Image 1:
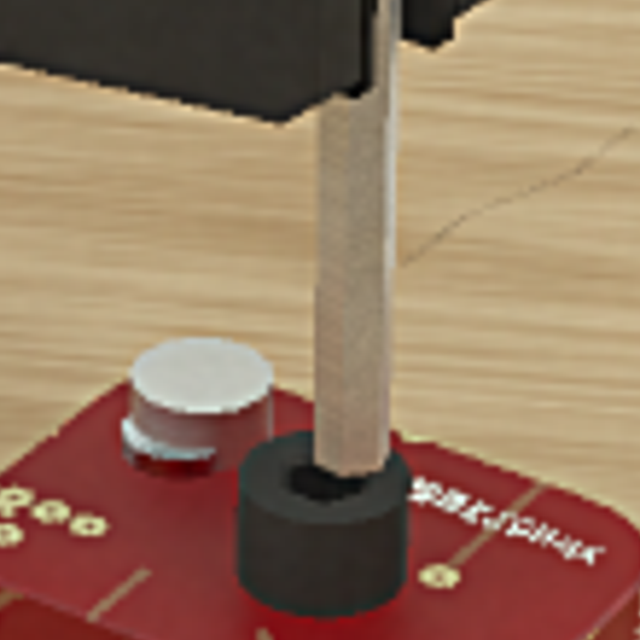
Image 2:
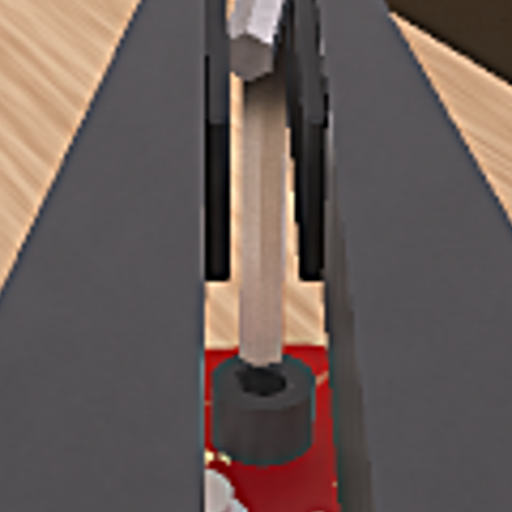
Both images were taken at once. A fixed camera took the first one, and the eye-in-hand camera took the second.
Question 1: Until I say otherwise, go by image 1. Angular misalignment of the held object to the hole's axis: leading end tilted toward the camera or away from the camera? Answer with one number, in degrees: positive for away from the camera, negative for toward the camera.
-1
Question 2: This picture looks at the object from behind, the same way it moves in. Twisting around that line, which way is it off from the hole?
Clockwise.
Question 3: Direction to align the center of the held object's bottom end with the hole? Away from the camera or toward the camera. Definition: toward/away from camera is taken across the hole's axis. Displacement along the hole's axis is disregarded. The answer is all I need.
away
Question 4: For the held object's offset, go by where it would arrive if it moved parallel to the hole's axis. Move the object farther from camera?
Yes
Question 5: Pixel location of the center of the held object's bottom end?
x=351, y=459
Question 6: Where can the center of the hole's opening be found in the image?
x=324, y=476
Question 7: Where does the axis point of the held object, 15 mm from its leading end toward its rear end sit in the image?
x=356, y=205
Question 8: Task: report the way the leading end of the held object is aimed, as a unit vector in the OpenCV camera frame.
[0.05, 0.83, 0.55]
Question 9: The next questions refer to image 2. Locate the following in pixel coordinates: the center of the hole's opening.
x=263, y=380
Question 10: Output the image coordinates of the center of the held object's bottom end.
x=261, y=355
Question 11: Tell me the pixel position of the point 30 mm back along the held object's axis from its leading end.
x=265, y=39
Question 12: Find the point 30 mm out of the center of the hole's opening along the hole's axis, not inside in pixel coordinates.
x=266, y=62
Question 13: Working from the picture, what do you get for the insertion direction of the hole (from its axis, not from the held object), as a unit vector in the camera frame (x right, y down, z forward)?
[0.00, 0.92, 0.39]
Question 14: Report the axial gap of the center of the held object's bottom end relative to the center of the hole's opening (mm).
1.6 mm
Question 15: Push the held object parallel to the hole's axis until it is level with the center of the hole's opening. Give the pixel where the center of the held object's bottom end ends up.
x=261, y=370
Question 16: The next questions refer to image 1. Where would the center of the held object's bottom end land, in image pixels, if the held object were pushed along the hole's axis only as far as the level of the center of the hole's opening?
x=349, y=485
